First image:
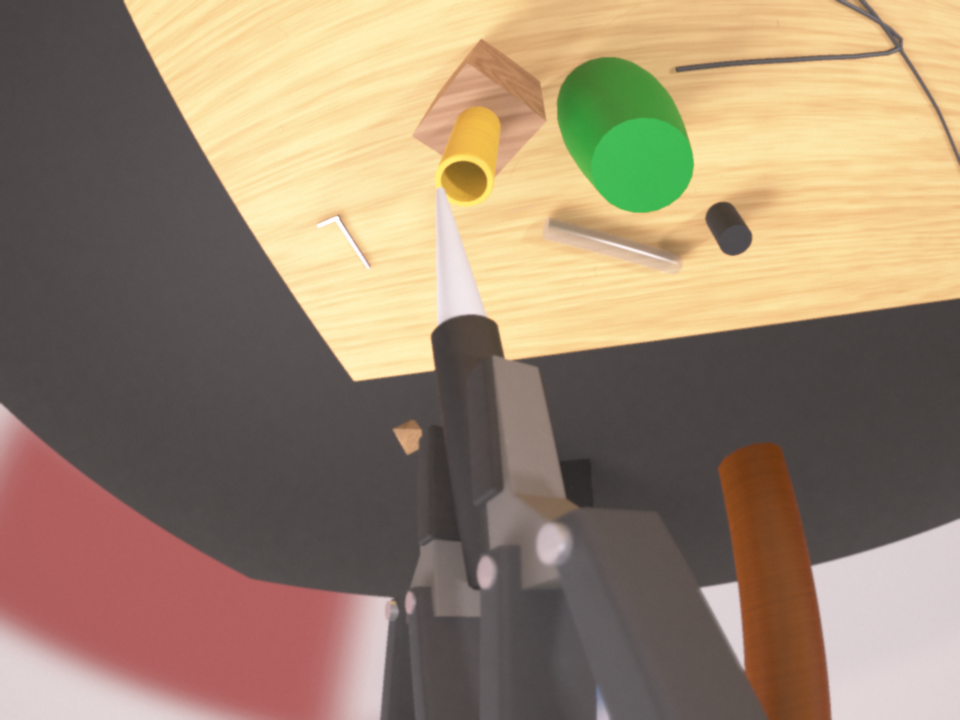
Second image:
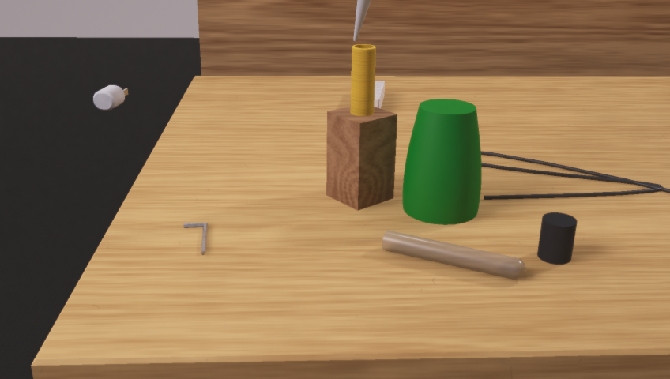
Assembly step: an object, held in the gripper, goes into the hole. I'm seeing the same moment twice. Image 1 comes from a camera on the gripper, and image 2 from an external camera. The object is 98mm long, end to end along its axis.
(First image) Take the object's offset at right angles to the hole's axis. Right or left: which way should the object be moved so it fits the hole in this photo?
right

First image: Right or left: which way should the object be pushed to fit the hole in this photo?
It should be pushed to the right.

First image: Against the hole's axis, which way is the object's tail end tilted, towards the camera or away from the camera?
Away

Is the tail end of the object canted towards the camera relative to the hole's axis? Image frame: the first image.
No

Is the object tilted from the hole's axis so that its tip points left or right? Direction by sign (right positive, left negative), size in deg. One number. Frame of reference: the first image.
-17.9

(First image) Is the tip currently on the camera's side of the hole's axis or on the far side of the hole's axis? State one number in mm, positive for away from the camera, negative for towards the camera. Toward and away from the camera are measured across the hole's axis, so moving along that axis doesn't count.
2.5

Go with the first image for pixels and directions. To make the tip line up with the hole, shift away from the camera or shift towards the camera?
Towards
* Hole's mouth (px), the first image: (464, 181)
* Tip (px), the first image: (440, 190)
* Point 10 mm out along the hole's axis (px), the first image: (459, 198)
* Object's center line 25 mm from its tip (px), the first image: (452, 261)
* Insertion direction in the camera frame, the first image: [0.08, -0.74, 0.66]
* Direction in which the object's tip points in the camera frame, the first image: [-0.17, -0.89, 0.42]
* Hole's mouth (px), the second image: (364, 46)
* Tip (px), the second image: (355, 40)
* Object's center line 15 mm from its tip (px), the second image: (359, 20)
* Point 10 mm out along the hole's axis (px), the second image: (364, 31)
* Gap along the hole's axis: 3.9 mm
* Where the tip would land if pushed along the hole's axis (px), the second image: (354, 46)
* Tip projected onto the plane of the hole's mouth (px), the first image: (442, 184)

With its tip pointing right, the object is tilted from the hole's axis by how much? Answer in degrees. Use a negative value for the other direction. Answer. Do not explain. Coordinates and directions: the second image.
-10.1

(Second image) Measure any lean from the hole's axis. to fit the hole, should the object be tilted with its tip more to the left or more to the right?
right

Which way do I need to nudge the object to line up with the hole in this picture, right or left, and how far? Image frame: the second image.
Right, 6.1 mm

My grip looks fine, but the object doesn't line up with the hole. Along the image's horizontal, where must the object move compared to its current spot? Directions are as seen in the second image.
To the right of it.
